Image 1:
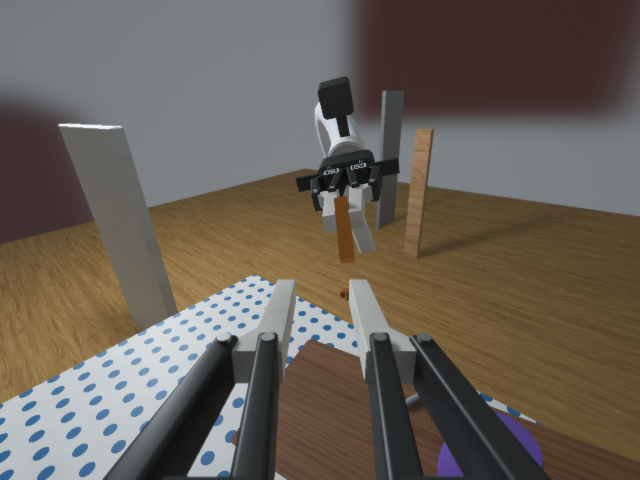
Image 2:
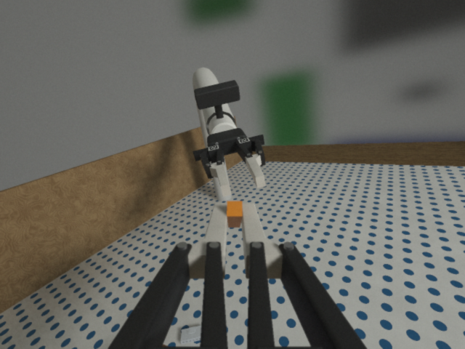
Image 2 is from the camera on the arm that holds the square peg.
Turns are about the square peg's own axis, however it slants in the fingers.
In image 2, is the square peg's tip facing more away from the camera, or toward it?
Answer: Away
